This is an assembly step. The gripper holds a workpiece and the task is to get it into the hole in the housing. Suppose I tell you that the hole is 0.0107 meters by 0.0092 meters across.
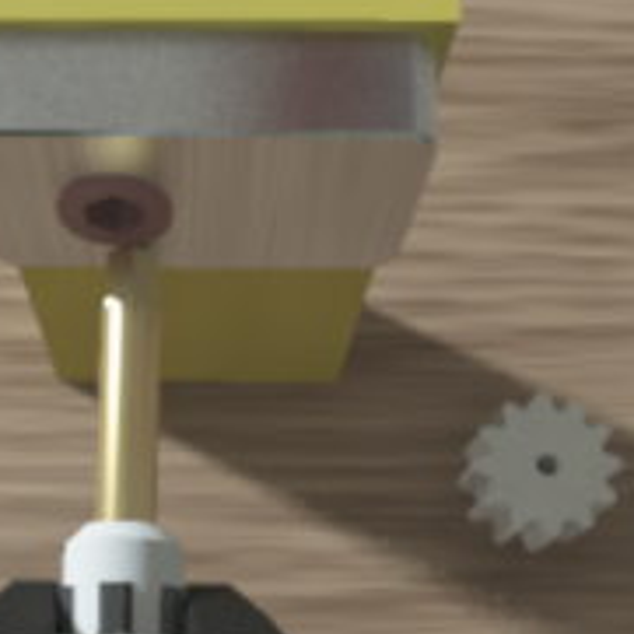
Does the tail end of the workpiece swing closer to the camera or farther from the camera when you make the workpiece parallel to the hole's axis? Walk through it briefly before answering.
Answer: If it were straight, the workpiece would be seen about 61° from end-on
It's seen about 64° from end-on
Its tail end leans 64 - 61 = 3° farther from the camera, so its tip points closer to the camera
Answer: closer
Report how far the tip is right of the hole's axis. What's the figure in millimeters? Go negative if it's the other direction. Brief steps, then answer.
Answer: Tip at (133, 257), hole at (115, 215)
Gap along the axis ≈ 0.4 mm
Pushed straight in, it lands at (133, 255)
Its miss has a component of 19.3 px right
Scale that way ≈ 6.21 px/mm
Offset = 19.3 / 6.21 = 3.1 mm
Answer: 3.1
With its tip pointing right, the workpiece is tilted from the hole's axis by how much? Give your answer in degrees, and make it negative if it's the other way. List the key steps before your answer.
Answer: Tip at (133, 257)
50 mm back along its center line: (125, 551)
If it were straight, that would be at (127, 548)
The difference has a component of 2.0 px left
At about 6.25 px/mm, that's 2.0 / 6.25 = 0.3 mm
Its tail end leans asin(0.3 / 50) = 0° that way
Answer: 0
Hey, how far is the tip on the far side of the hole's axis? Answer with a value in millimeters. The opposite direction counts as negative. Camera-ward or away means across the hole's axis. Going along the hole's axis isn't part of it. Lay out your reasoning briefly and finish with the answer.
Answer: Tip at (133, 257), hole at (115, 215)
Gap along the axis ≈ 0.4 mm
Pushed straight in, it lands at (133, 255)
Its miss has a component of 38.5 px farther from the camera
Scale that way ≈ 3.33 px/mm
Offset = 38.5 / 3.33 = 11.6 mm
Answer: 11.6
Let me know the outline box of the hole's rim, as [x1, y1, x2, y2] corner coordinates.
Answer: [84, 196, 145, 233]
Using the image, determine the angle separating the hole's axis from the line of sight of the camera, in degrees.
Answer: 59°
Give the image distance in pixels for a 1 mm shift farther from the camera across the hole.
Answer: 3.6
